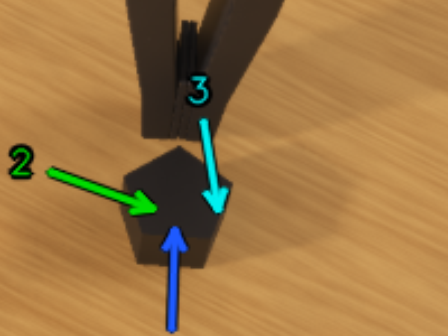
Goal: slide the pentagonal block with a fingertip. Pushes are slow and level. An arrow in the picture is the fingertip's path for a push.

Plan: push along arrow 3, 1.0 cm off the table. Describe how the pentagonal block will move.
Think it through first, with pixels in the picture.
The push goes from [203, 121] to [218, 209].
In the picture, it goes mostly down.
The center of mass is at [174, 210].
The push's line passes right of the center of mass.
Pushing down, right of the center of mass, turns it clockwise.
Answer: It slides, and turns clockwise by about 25° (seen from above).
